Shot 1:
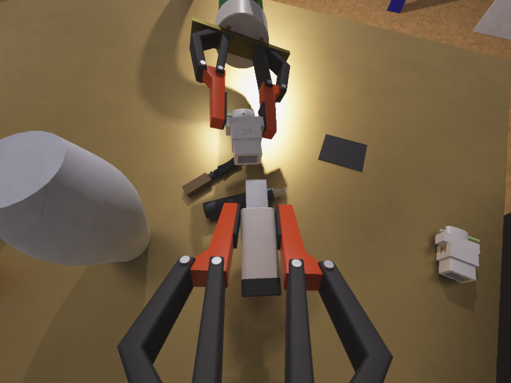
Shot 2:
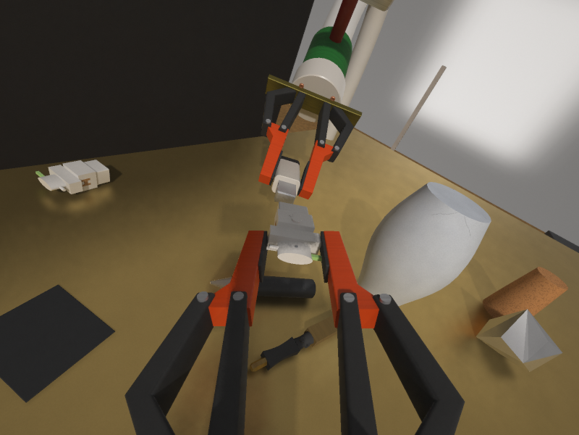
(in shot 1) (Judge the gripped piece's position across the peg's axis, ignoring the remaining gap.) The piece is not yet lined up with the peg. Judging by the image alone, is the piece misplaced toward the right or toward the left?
Toward the left

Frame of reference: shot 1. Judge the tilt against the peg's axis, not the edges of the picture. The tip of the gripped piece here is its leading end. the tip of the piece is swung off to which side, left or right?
right

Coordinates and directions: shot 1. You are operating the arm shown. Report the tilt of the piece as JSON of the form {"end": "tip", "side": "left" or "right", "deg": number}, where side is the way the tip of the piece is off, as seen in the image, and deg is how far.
{"end": "tip", "side": "right", "deg": 3.9}
